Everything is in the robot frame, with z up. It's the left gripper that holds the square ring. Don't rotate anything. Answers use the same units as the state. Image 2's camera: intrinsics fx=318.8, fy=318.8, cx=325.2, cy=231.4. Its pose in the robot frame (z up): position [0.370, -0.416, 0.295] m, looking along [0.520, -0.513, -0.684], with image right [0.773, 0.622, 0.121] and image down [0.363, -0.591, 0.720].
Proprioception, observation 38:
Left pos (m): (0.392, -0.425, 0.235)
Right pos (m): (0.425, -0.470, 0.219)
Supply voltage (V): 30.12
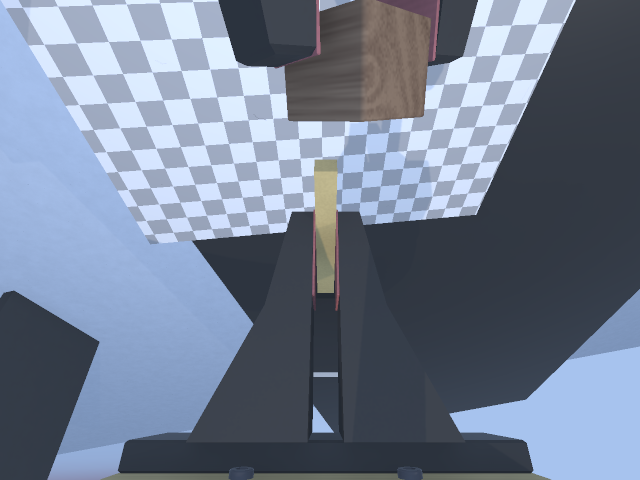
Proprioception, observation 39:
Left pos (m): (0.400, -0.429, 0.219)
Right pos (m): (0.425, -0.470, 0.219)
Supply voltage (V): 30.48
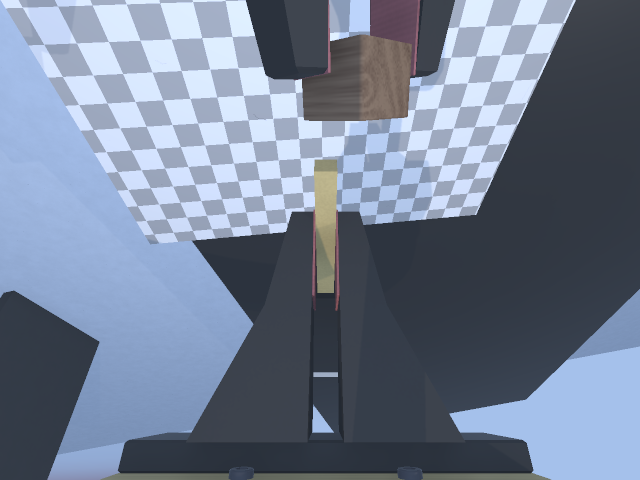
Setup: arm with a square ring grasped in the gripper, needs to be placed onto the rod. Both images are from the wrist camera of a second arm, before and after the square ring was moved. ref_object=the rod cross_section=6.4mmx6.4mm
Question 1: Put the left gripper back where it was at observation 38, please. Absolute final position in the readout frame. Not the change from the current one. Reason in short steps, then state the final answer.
Now at (0.400, -0.429, 0.219)
Move by (-0.008, 0.004, 0.016)
x: 0.400 - 0.008 = 0.392
y: -0.429 + 0.004 = -0.425
z: 0.219 + 0.016 = 0.235
So: (0.392, -0.425, 0.235)
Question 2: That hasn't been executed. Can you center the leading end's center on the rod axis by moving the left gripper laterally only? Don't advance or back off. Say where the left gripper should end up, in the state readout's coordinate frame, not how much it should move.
(0.395, -0.433, 0.216)
